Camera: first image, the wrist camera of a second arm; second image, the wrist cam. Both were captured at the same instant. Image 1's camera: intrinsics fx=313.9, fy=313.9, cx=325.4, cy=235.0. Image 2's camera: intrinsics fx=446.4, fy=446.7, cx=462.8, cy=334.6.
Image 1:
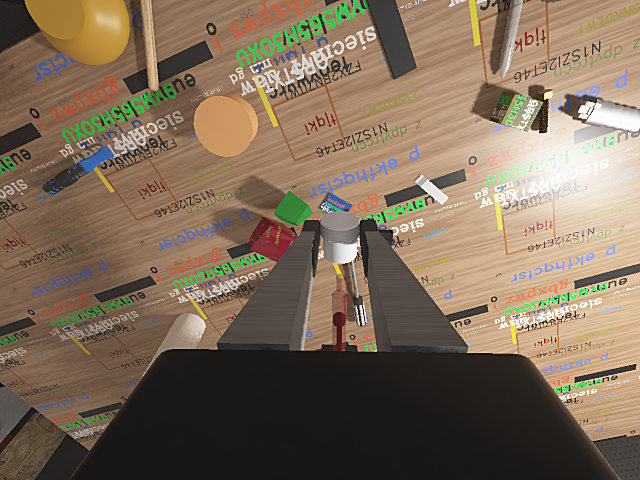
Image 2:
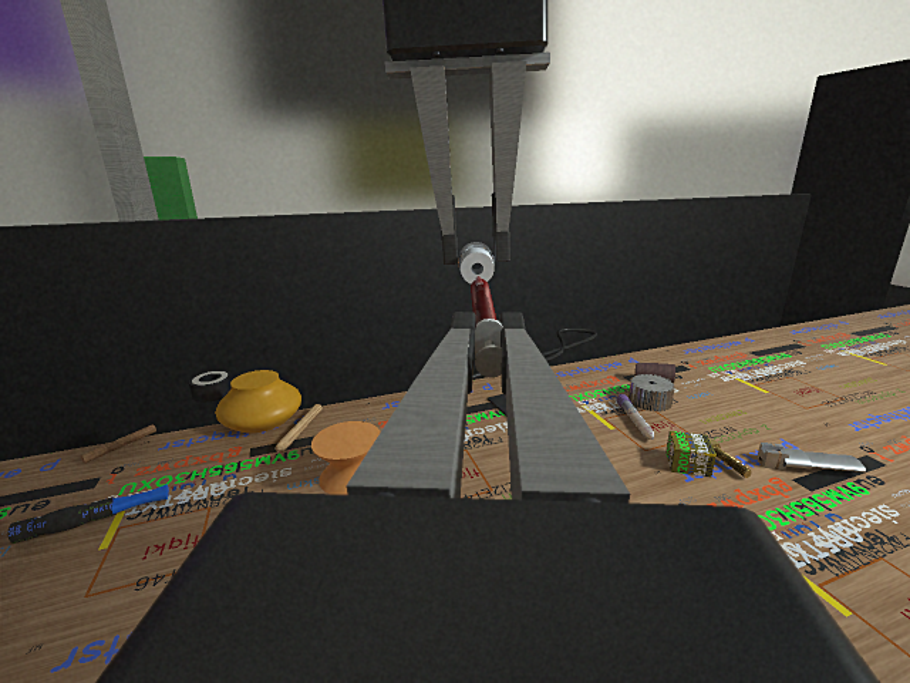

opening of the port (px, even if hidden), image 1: (339, 254)
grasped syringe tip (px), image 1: (339, 275)
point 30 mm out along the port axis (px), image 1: (339, 291)
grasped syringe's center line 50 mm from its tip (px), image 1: (339, 330)
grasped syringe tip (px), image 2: (478, 279)
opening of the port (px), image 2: (477, 268)
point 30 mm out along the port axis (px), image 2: (479, 282)
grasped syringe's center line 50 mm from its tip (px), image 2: (483, 308)
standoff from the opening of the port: 17.9 mm
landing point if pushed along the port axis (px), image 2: (477, 271)
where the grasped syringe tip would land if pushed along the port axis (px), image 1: (339, 252)
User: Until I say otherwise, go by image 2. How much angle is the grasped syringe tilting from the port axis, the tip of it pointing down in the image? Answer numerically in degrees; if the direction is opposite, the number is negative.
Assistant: 0
